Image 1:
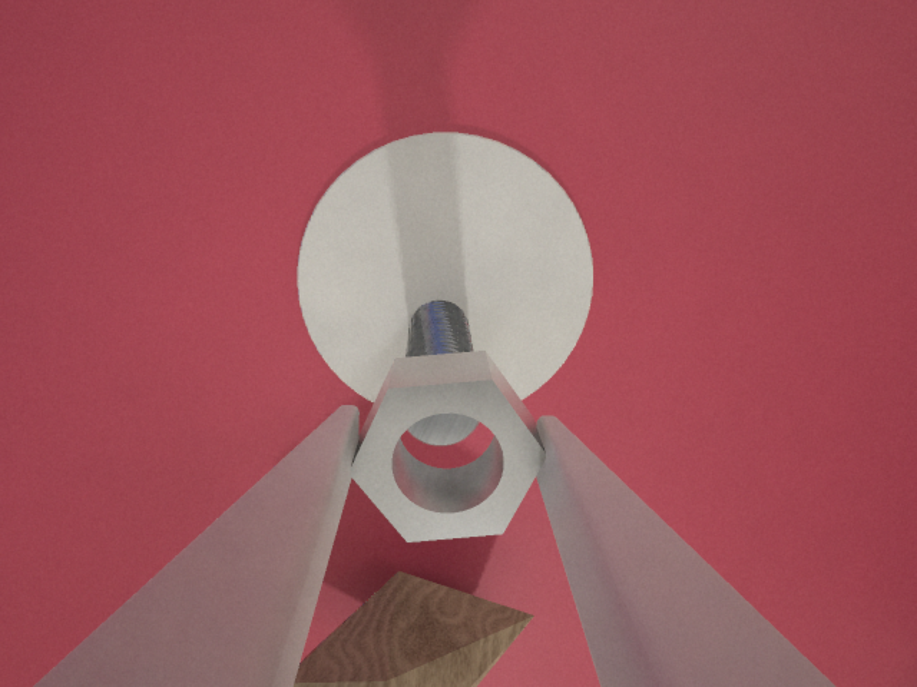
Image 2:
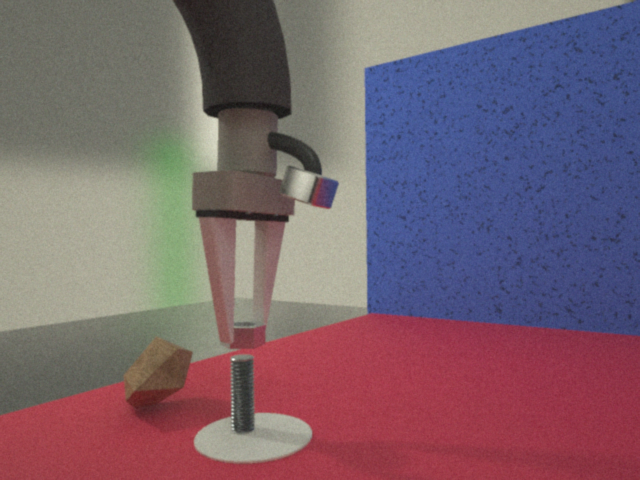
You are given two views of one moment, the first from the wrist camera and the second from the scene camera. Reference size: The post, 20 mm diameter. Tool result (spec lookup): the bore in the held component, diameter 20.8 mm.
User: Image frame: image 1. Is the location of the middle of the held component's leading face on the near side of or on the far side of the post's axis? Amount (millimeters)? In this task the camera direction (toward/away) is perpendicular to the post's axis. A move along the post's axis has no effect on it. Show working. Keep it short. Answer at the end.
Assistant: Image 1: leading end at (446, 425), post at (441, 410)
Image 2: leading end at (242, 344), post at (242, 356)
Let g be the gap along the axis, d the offset away from image 1's camera, and s the offset to the right in image 1
s ≈ 1.2 mm
In image 1 it looks 3.1 mm out along the axis: 0.44 g + 0.9 d - 0.01 s = 3.1
In image 2 it looks 9.9 mm out along the axis: 0.97 g + 0.14 d - 0.19 s = 9.9
Solving: g = 10.7 mm, d = -1.8 mm
Answer: near side, 1.8 mm
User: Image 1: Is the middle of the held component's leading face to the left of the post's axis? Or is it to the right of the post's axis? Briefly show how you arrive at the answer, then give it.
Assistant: Leading end at (446, 425), post at (441, 410)
Gap along the axis ≈ 10.7 mm
Pushed straight on, it lands at (446, 403)
Its miss has a component of 5.2 px right
Scale that way ≈ 4.36 px/mm
Offset = 5.2 / 4.36 = 1.2 mm
Answer: right
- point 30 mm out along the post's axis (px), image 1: (442, 483)
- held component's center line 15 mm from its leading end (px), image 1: (447, 459)
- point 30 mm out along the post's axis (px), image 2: (241, 320)
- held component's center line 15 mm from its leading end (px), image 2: (243, 326)
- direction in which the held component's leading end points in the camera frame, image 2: [-0.03, 1.00, 0.02]
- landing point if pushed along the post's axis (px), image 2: (243, 357)
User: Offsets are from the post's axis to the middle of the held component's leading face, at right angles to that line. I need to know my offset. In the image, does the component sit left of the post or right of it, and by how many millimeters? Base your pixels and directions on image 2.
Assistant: Right of it, 0.7 mm
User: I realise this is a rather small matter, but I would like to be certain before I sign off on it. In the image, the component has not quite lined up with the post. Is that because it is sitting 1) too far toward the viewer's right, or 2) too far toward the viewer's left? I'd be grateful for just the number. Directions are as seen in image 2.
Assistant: 1
